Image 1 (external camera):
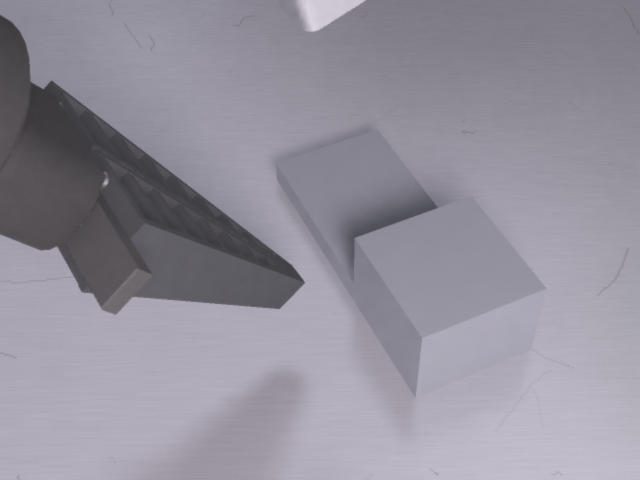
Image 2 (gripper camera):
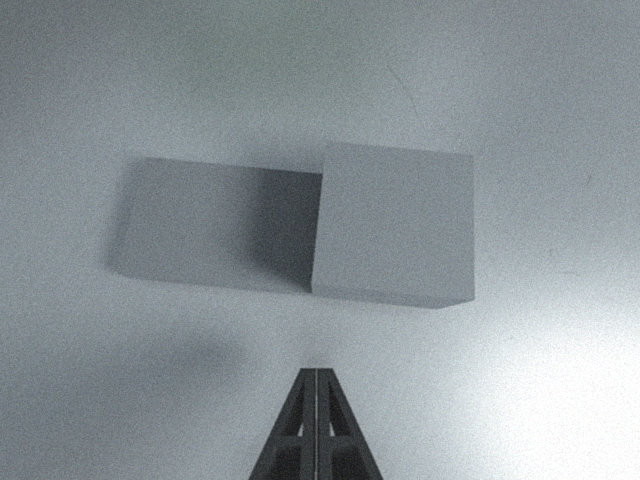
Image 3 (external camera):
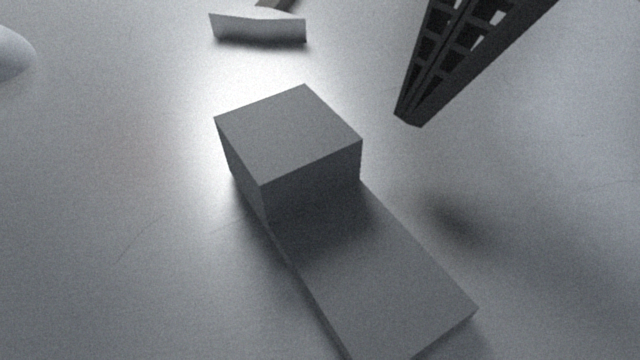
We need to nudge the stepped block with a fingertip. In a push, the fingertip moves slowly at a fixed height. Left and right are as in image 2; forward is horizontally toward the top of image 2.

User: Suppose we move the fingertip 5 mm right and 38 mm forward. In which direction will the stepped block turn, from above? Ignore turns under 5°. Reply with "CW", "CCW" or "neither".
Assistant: neither
